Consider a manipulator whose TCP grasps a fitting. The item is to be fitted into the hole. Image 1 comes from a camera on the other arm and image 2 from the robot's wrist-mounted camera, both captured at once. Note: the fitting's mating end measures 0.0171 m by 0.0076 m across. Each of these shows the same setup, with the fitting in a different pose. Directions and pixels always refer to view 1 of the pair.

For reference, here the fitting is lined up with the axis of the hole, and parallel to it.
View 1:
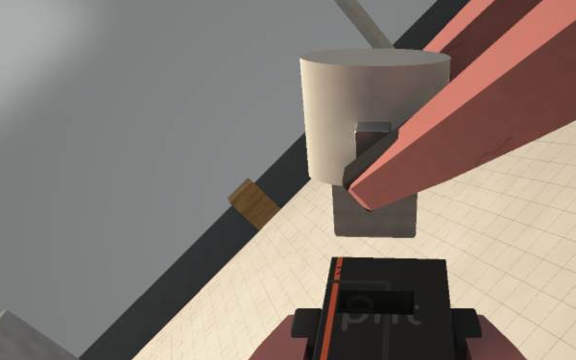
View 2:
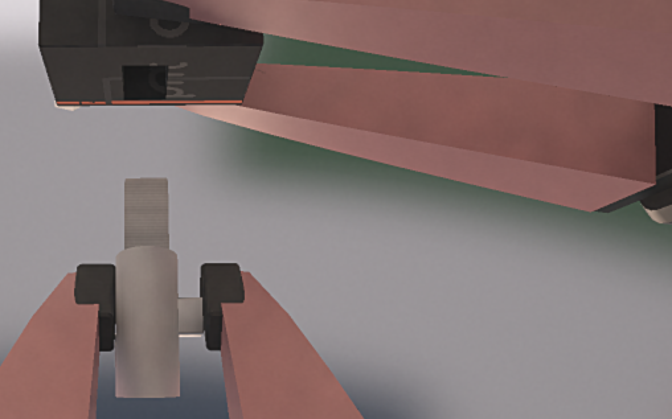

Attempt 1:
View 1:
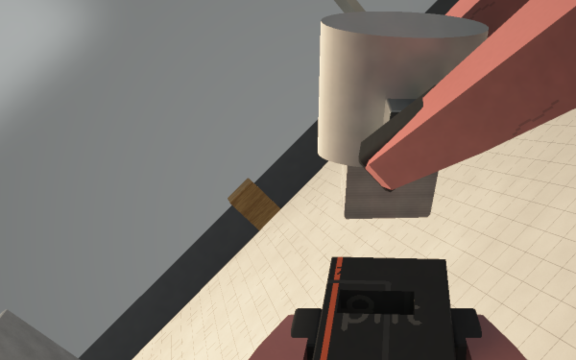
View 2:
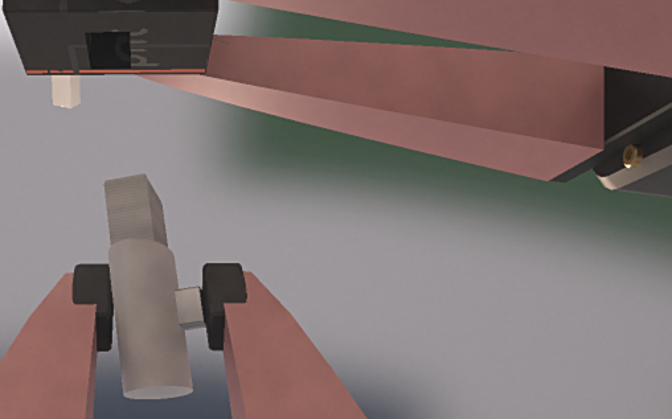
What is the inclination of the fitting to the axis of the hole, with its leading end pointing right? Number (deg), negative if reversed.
-5
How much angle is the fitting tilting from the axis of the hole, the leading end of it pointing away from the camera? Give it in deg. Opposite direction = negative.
7
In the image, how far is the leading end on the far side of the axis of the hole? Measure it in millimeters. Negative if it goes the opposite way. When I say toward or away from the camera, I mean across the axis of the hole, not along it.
-4.9
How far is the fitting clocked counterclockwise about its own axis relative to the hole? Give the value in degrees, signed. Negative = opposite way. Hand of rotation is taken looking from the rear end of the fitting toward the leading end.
11
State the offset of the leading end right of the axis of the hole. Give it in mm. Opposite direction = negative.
1.8
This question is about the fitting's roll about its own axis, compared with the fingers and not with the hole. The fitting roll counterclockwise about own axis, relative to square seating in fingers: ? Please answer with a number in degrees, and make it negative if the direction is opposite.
11
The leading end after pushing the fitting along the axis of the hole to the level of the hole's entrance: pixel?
(383, 315)
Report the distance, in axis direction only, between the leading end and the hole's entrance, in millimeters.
28.9
